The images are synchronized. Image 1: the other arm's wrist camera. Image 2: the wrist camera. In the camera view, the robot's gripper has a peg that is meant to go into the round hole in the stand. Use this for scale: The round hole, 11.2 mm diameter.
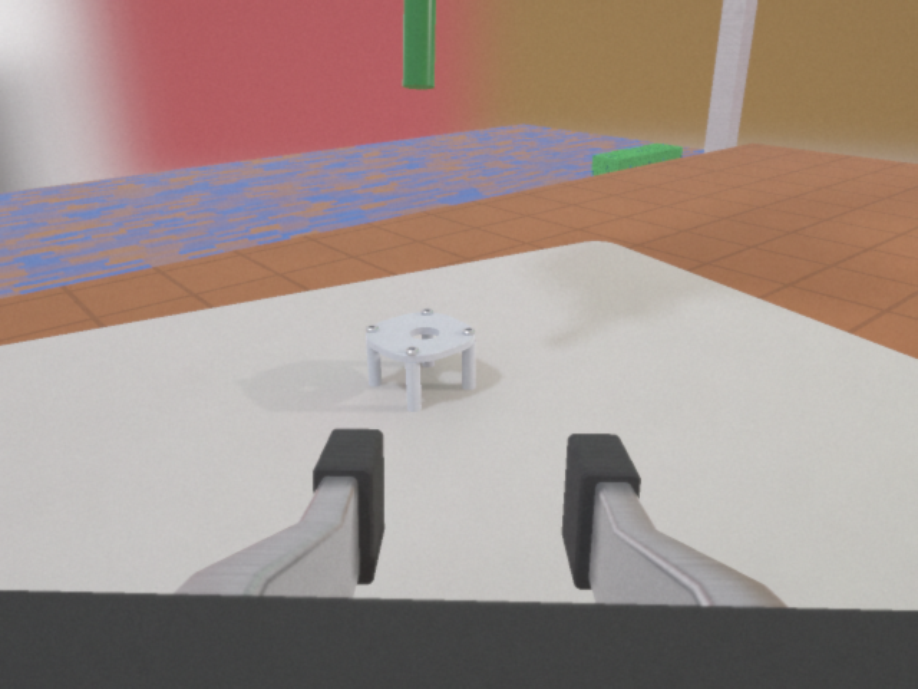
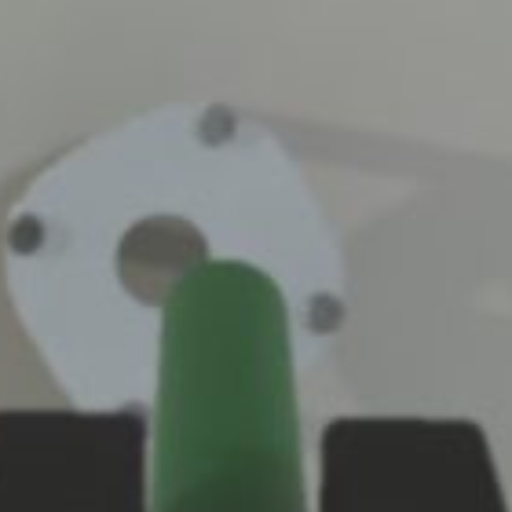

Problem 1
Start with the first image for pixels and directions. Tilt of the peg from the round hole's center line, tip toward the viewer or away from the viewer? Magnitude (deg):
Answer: toward, 13°
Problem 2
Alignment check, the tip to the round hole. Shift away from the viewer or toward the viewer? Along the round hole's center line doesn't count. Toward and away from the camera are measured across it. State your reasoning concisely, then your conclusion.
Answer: Tip at (418, 86), round hole at (424, 333)
Gap along the axis ≈ 84.5 mm
Pushed straight in, it lands at (426, 336)
Its miss has a component of 3.8 px toward the viewer
Scale that way ≈ 1.12 px/mm
Offset = 3.8 / 1.12 = 3.4 mm
Answer: away
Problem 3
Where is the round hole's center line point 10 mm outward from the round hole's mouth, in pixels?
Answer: (423, 307)
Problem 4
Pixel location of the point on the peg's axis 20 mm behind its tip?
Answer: (419, 17)
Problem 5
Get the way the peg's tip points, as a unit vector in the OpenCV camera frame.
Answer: [-0.03, 0.98, 0.19]
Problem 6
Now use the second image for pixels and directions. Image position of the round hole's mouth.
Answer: (163, 261)
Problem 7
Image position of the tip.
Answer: (224, 319)
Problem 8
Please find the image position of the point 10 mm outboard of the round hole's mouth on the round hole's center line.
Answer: (168, 269)
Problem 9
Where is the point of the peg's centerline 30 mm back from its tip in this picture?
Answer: (227, 479)
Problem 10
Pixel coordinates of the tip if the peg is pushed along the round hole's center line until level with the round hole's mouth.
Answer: (162, 231)
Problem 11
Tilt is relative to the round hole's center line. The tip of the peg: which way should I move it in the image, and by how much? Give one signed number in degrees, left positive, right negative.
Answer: 4°
